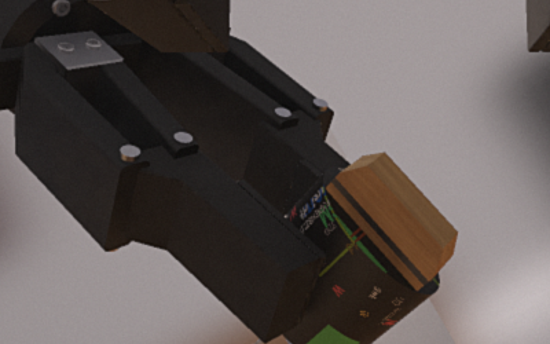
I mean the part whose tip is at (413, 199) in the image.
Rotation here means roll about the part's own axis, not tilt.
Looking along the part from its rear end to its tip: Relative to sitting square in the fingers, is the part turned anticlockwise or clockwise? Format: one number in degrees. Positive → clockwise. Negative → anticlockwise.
12.2
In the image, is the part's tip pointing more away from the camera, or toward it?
toward
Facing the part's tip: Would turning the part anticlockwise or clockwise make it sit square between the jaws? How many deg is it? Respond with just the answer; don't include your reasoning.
12.2° clockwise
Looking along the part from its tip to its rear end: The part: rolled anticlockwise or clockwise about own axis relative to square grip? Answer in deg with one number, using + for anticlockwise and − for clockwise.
12.2
